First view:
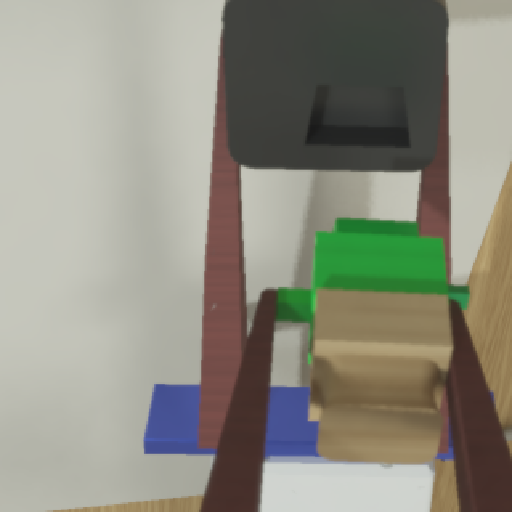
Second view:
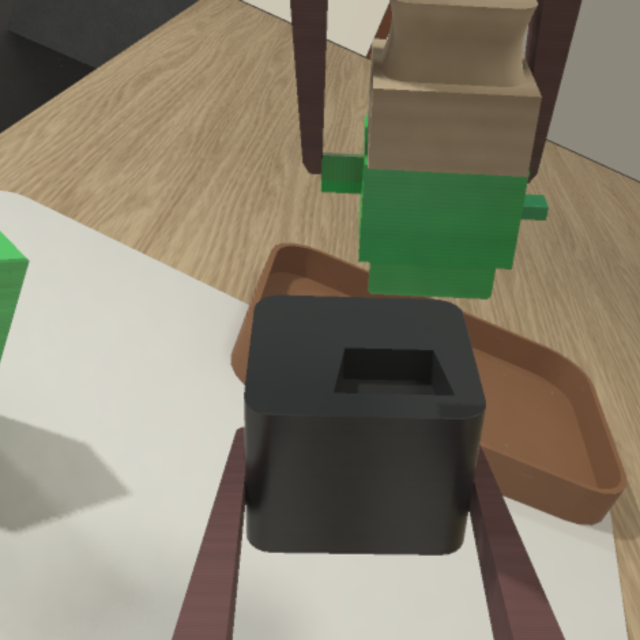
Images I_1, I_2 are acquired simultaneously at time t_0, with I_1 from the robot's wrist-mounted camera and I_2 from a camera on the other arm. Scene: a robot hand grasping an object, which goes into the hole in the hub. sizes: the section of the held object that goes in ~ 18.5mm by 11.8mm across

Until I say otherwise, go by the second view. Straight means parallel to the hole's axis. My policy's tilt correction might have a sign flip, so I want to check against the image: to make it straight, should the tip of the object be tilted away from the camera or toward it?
The tip should be tilted toward the camera.
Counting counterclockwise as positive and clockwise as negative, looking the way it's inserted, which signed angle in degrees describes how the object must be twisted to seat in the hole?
2°
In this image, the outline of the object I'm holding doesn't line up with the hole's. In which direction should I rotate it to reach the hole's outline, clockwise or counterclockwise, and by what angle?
Counterclockwise, 2°.
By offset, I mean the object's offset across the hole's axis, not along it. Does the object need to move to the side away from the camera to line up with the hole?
Yes
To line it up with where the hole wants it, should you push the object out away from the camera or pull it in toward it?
Push out
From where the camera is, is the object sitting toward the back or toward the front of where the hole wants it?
front
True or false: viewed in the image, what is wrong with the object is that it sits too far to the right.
True
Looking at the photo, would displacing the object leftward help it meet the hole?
Yes
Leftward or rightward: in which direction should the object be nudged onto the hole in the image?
Leftward
